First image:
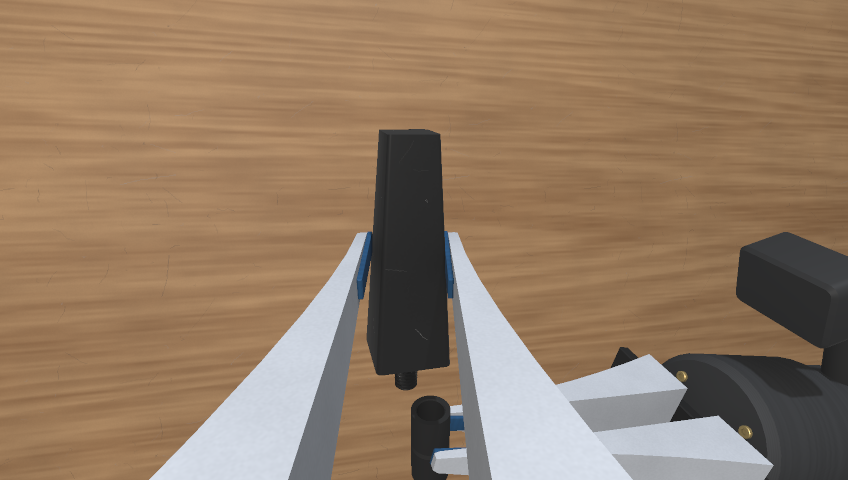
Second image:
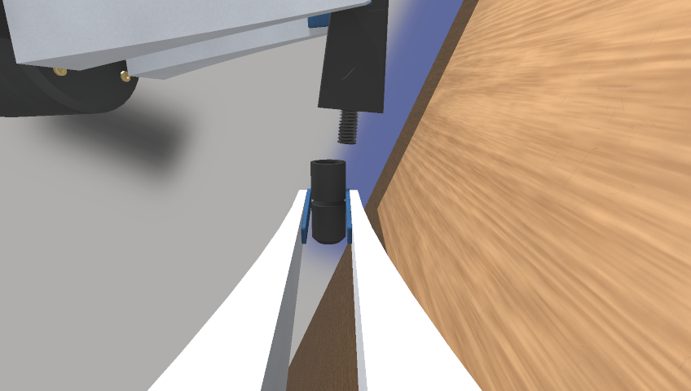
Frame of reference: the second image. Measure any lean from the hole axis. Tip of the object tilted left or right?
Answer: Left
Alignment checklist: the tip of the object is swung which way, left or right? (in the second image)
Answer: left
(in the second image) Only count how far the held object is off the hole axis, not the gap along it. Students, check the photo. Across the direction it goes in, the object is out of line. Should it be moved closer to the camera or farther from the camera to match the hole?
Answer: Closer
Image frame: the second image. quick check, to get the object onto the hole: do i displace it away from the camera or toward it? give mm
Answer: toward the camera, 7 mm
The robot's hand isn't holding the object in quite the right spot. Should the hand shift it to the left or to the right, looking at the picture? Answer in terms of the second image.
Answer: It should shift it to the left.
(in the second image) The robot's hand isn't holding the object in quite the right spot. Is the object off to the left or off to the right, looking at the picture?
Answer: It's off to the right.
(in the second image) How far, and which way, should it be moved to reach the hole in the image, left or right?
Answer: 7 mm left
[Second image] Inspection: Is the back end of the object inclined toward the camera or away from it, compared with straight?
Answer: The back end is inclined 2° toward the camera.
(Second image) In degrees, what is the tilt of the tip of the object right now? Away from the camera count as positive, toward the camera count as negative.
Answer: +2°
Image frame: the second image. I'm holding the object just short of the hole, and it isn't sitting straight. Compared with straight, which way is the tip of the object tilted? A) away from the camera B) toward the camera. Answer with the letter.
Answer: A
